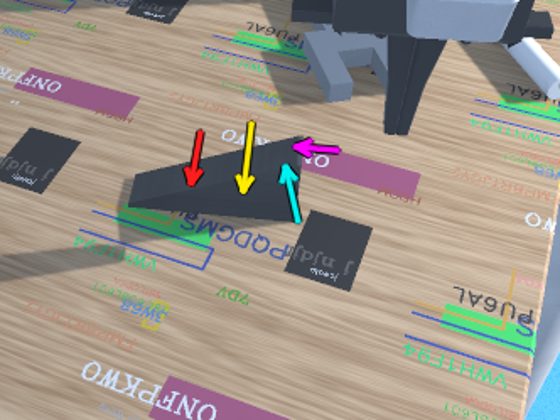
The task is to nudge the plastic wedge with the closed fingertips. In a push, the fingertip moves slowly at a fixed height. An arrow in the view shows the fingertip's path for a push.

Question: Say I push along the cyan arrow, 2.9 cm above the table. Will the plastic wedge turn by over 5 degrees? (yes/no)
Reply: yes
